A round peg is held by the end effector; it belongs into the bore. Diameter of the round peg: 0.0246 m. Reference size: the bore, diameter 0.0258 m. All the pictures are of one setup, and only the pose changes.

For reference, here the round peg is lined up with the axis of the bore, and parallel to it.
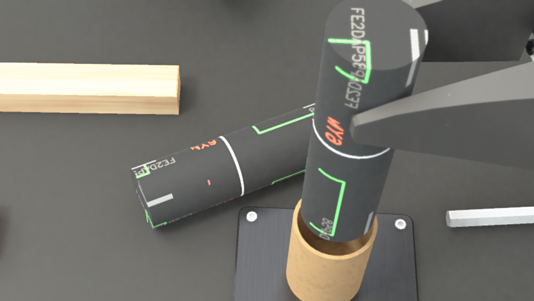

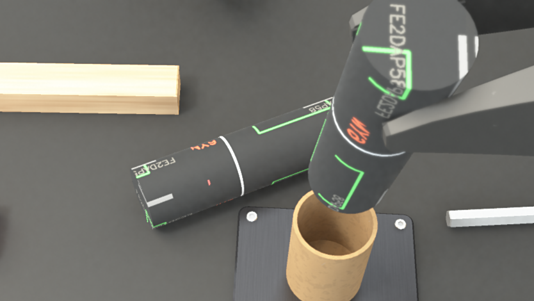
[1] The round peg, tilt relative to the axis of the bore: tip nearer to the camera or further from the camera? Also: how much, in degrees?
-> Further, 12°
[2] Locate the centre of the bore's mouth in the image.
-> (335, 221)
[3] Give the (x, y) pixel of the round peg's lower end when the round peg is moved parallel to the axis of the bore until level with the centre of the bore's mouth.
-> (336, 227)
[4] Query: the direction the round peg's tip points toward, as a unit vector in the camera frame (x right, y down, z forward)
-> [-0.05, 0.34, 0.94]
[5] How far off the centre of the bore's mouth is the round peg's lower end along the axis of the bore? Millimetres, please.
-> 32.4 mm

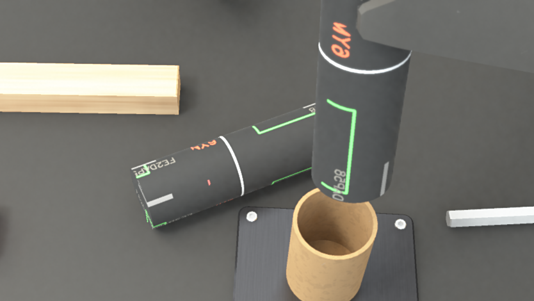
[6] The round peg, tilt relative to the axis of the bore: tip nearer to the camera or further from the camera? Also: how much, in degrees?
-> Nearer, 12°
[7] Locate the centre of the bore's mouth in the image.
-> (335, 221)
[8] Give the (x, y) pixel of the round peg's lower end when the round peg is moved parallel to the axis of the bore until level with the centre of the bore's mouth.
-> (340, 220)
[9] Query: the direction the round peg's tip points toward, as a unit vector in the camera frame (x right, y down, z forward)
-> [0.01, 0.71, 0.70]
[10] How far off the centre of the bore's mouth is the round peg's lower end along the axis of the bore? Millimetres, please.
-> 29.2 mm

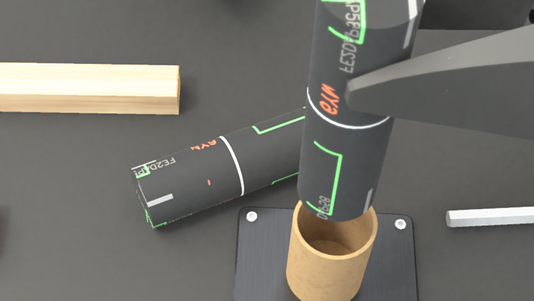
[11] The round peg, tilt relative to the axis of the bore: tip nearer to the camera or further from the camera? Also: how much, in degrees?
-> 0°
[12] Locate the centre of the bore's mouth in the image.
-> (335, 221)
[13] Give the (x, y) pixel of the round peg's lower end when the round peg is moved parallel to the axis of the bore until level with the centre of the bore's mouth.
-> (329, 221)
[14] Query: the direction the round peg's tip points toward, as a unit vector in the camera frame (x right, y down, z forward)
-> [0.00, 0.55, 0.84]
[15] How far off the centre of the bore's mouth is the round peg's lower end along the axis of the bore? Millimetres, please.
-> 21.6 mm

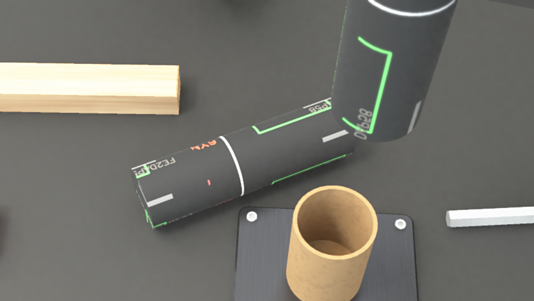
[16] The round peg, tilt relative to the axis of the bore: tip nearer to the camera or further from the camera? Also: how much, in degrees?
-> 0°
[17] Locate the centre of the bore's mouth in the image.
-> (335, 221)
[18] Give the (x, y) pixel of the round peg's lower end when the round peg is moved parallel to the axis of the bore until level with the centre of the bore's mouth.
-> (347, 219)
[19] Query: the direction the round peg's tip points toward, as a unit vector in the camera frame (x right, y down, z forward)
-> [-0.02, 0.53, 0.85]
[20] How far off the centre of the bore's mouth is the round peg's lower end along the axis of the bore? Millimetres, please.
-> 63.6 mm

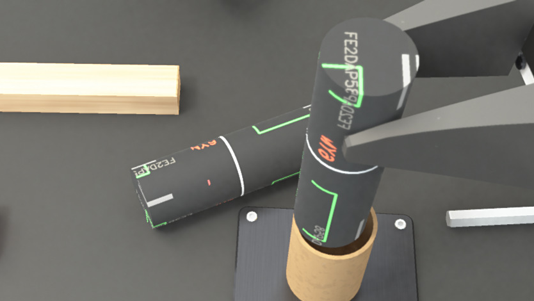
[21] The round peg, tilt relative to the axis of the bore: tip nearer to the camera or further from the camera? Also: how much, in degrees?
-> Further, 2°
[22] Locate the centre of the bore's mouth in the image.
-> (335, 221)
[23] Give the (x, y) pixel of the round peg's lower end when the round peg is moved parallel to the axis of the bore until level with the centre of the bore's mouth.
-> (329, 215)
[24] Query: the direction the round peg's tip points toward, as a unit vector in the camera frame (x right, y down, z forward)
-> [-0.03, 0.50, 0.86]
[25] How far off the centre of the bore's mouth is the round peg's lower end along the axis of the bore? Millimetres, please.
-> 0.9 mm

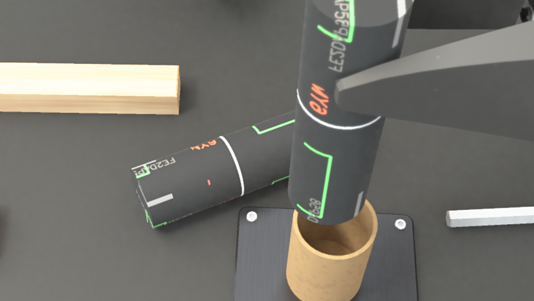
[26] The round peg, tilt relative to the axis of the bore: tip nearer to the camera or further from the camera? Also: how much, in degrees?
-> Nearer, 2°
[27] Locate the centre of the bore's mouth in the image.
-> (335, 221)
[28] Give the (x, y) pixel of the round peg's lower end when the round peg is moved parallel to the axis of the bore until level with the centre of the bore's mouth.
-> (320, 224)
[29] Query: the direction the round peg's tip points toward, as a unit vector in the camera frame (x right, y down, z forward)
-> [-0.01, 0.56, 0.83]
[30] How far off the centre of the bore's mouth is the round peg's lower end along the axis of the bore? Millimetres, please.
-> 21.3 mm

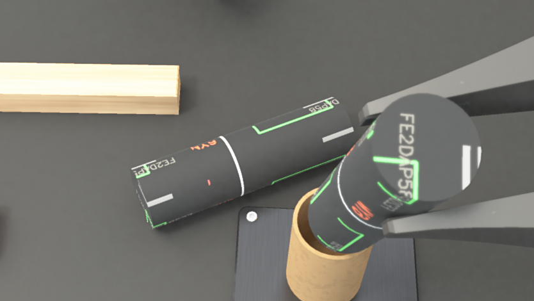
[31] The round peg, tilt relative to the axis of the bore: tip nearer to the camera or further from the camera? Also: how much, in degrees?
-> Further, 18°
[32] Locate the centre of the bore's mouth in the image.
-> (335, 221)
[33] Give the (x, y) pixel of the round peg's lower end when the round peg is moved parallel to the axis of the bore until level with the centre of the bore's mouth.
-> (341, 235)
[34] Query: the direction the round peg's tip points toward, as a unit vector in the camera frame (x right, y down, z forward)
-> [-0.09, 0.23, 0.97]
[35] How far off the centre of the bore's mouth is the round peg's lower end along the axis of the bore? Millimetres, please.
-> 13.5 mm
